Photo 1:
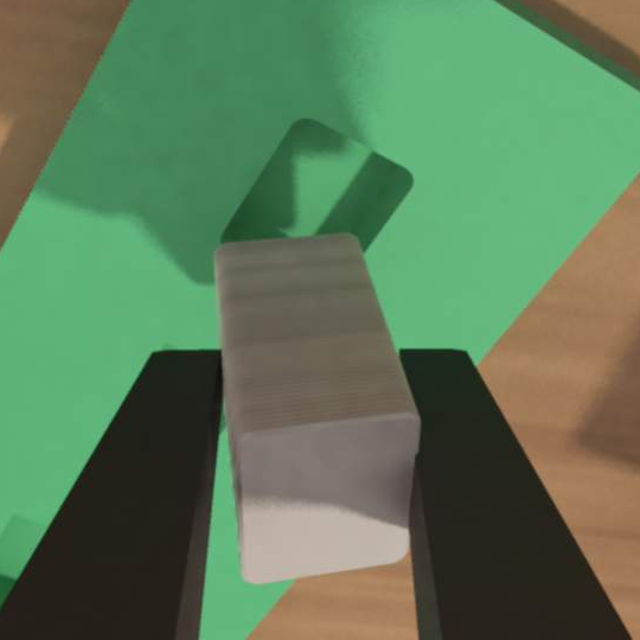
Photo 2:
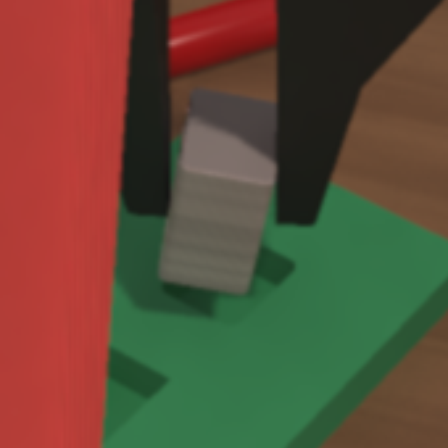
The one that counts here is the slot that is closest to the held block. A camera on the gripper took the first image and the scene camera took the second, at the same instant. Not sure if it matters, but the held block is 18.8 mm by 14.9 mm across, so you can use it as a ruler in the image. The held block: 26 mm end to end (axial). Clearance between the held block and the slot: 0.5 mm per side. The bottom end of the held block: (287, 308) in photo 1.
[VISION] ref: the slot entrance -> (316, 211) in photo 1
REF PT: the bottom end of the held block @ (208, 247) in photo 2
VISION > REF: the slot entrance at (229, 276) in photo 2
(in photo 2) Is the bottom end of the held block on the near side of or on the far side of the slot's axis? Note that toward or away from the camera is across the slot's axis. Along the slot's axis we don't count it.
Near side
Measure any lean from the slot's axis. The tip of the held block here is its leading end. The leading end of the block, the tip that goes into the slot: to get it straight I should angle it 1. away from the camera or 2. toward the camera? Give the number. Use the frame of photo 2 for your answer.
2
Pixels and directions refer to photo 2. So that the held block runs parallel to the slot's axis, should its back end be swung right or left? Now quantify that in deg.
Left, 7°
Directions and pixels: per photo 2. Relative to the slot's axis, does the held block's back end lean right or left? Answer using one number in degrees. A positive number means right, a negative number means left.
7
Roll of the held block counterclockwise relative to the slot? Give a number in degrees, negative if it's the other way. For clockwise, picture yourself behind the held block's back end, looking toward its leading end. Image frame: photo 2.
31
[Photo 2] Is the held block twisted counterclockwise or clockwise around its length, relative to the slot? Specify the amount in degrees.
Counterclockwise, 31°
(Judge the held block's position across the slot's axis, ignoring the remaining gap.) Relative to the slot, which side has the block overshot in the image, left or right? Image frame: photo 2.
Left
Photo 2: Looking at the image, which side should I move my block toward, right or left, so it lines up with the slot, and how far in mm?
Right, 4 mm
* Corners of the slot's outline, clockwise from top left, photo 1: (300, 111), (420, 176), (330, 300), (213, 245)
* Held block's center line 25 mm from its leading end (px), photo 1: (326, 496)
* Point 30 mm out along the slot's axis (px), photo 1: (326, 387)
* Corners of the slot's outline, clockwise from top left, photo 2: (156, 288), (225, 225), (300, 264), (233, 329)
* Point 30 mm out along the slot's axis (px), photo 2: (235, 140)
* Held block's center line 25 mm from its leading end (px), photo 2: (231, 138)
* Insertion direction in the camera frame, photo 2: [-0.06, 0.69, 0.72]
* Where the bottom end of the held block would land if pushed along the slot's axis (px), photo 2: (206, 296)
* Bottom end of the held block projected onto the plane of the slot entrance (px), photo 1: (287, 250)
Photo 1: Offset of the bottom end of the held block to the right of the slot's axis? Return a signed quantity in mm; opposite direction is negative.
-3
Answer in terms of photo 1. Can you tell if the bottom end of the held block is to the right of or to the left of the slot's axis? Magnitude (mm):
Left, 3 mm
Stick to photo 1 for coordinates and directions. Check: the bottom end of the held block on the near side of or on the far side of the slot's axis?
Far side
